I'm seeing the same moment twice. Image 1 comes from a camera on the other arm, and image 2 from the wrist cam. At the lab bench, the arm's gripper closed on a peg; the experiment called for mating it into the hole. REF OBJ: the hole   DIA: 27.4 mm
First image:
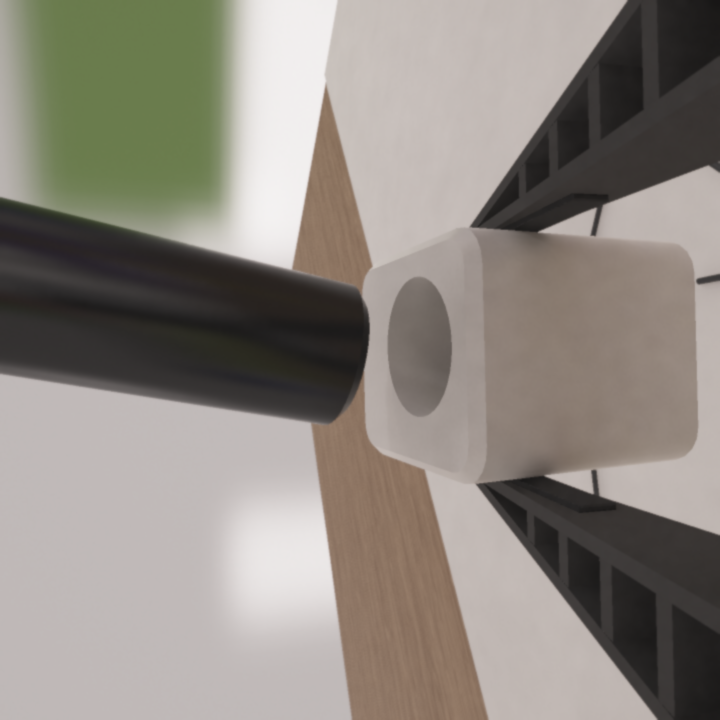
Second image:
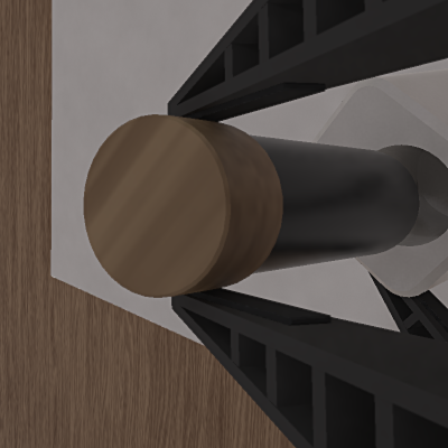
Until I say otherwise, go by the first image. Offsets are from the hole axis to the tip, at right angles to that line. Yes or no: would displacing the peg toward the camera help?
Yes
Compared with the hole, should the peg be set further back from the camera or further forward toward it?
Further forward
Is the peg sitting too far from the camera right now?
Yes
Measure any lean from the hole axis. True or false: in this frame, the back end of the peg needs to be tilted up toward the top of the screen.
False
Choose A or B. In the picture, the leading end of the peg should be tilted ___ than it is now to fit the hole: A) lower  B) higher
B
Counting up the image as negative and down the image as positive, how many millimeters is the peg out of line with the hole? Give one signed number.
+2 mm
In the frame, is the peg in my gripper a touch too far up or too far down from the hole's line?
down
